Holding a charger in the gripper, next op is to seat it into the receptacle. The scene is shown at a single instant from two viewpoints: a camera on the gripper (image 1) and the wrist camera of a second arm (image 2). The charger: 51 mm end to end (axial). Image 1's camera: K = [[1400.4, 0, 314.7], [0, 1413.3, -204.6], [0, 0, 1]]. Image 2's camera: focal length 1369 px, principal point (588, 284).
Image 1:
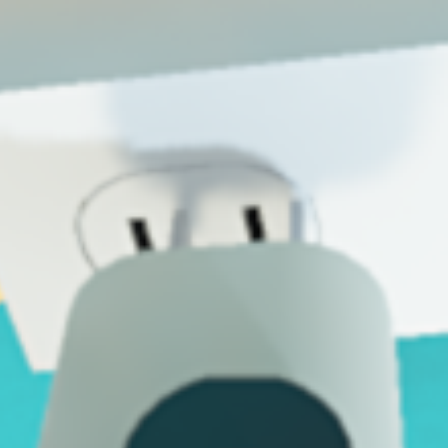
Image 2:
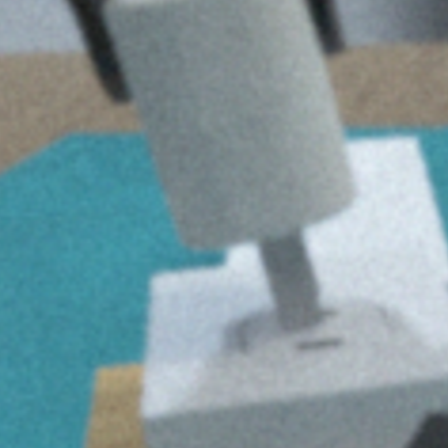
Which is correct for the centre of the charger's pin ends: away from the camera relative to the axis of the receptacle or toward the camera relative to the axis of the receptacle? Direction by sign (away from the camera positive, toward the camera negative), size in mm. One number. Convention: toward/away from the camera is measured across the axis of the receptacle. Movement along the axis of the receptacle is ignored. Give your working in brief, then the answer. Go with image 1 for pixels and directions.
Image 1: tip at (241, 226), receptacle at (198, 233)
Image 2: tip at (303, 313), receptacle at (315, 329)
Let g be the gap along the axis, d the offset away from image 1's camera, and s the offset to the right in image 1
s ≈ 4.7 mm
In image 1 it looks -0.9 mm out along the axis: 0.77 g + 0.63 d - 0.01 s = -0.9
In image 2 it looks -1.6 mm across the axis (right is positive): 0.99 d + 0.16 s = -1.6
Solving: g = 0.8 mm, d = -2.4 mm
Answer: -2.4

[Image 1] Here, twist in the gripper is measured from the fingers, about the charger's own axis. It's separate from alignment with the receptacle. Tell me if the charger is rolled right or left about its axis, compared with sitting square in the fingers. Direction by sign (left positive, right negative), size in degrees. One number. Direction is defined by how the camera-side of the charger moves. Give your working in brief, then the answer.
Across its tip, its midline runs from (177, 230) to (306, 221)
Square in the fingers, that would run from (176, 226) to (306, 226)
So it's rolled about 5° left
Answer: 5

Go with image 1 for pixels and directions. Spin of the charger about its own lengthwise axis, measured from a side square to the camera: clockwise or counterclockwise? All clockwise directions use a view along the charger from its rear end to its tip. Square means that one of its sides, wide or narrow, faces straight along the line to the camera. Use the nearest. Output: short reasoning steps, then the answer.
Across its tip, its midline runs from (177, 230) to (306, 221)
Square to the camera, that would run from (176, 221) to (306, 230)
So it's rolled about 10° counterclockwise
Answer: Counterclockwise

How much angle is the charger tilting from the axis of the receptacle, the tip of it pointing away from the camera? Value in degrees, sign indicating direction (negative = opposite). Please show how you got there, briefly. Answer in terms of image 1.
Tip at (241, 226)
10 mm back along its center line: (236, 292)
If it were straight, that would be at (238, 304)
The difference has a component of 10.7 px toward the camera
At about 6.24 px/mm, that's 10.7 / 6.24 = 1.7 mm
Its rear end leans asin(1.7 / 10) = 10° that way, so its tip points away from the camera
Answer: 10
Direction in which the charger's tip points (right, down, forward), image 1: [0.00, -0.40, 0.92]
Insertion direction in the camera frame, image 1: [-0.02, -0.55, 0.83]
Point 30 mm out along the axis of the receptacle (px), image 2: (295, 130)
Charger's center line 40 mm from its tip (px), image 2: (224, 56)
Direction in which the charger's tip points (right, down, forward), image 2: [0.20, 0.91, 0.36]
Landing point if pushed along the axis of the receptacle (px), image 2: (303, 318)
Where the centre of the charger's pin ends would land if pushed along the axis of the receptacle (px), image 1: (241, 220)
